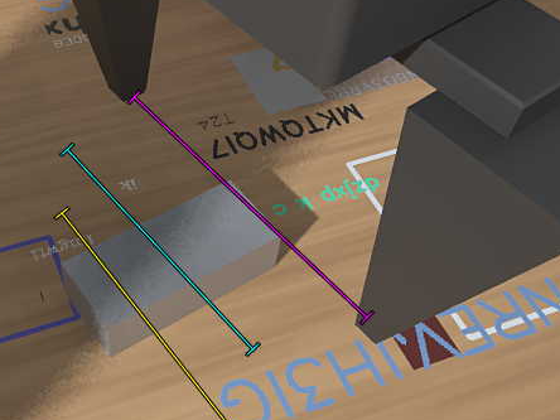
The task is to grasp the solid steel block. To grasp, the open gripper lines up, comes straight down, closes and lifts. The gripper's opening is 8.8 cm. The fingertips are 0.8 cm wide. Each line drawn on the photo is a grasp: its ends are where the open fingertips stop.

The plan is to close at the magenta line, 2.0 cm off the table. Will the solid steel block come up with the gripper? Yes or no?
No
